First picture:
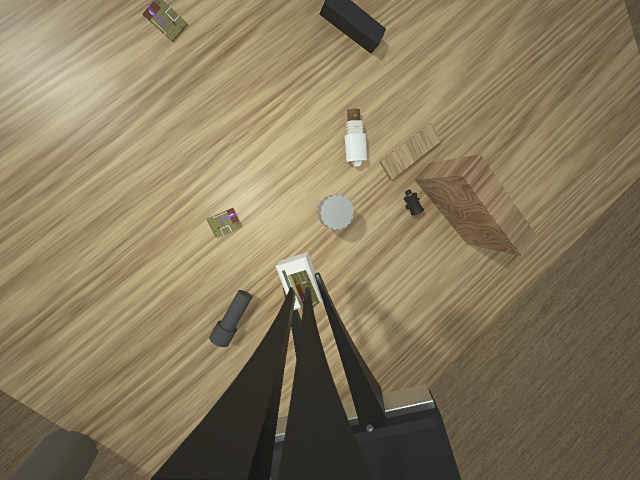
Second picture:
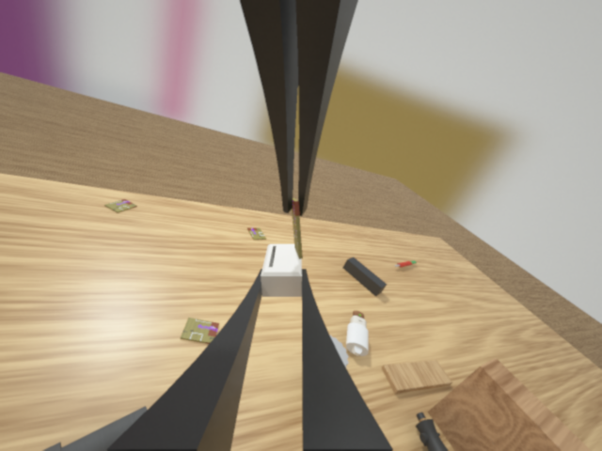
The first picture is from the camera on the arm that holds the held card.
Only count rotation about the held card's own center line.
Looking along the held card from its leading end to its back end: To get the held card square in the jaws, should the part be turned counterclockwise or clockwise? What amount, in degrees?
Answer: Counterclockwise, 25°

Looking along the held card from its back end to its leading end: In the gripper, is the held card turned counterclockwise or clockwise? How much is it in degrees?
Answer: Counterclockwise, 25°

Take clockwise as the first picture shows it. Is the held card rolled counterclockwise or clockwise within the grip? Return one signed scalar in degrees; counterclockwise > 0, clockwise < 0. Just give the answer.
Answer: +25

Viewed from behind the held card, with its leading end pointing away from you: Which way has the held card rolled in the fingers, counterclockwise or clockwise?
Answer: Counterclockwise
